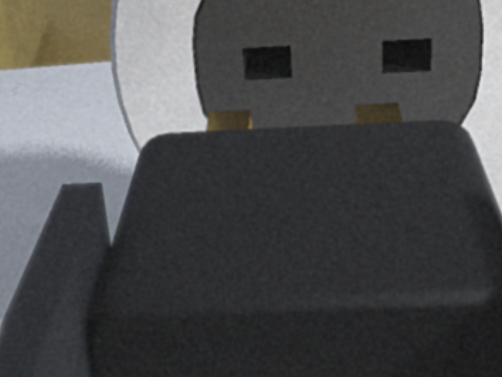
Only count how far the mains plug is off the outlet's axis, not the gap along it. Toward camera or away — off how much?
4.8 mm away from the camera.
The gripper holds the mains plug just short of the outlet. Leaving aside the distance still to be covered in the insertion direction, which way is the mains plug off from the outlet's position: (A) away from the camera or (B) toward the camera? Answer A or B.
A
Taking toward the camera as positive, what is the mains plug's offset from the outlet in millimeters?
-4.8 mm
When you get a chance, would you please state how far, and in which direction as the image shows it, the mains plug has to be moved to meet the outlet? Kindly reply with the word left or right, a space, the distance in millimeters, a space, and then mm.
right 5.8 mm
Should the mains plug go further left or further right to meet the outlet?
right
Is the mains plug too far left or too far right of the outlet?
left
